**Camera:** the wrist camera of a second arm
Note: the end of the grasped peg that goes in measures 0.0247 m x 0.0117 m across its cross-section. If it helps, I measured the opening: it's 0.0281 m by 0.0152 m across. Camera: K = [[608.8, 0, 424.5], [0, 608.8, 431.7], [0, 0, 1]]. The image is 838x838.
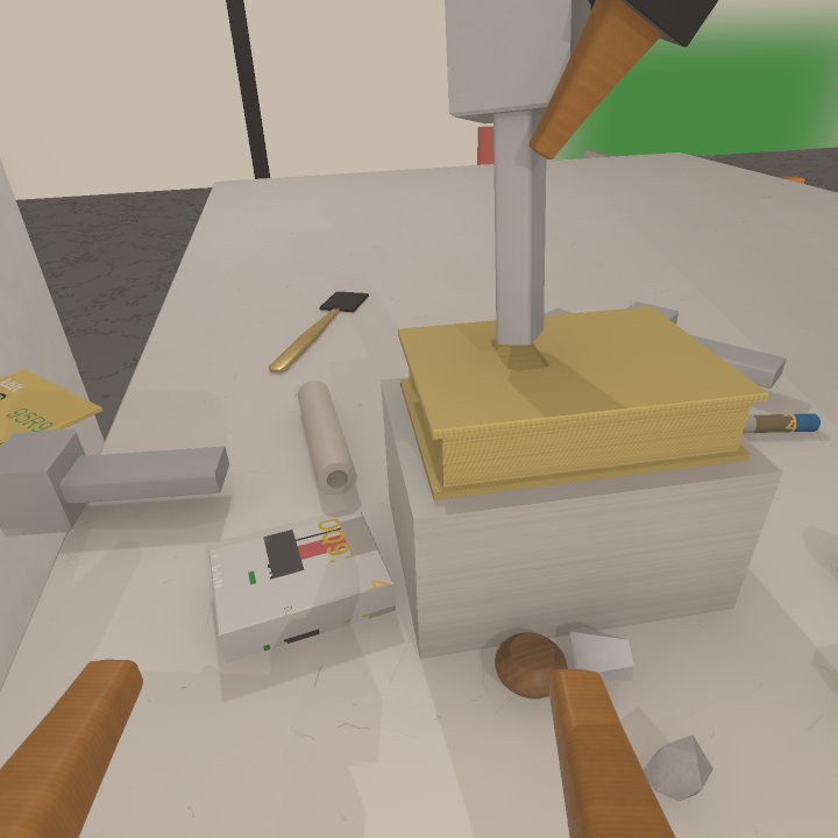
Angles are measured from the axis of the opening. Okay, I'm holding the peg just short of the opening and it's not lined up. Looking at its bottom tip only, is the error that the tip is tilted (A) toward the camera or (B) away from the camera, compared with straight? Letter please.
A

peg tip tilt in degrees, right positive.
4

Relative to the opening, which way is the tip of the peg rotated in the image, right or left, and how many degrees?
Right, 4 degrees

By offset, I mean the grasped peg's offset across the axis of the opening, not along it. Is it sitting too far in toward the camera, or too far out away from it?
Too far in toward the camera
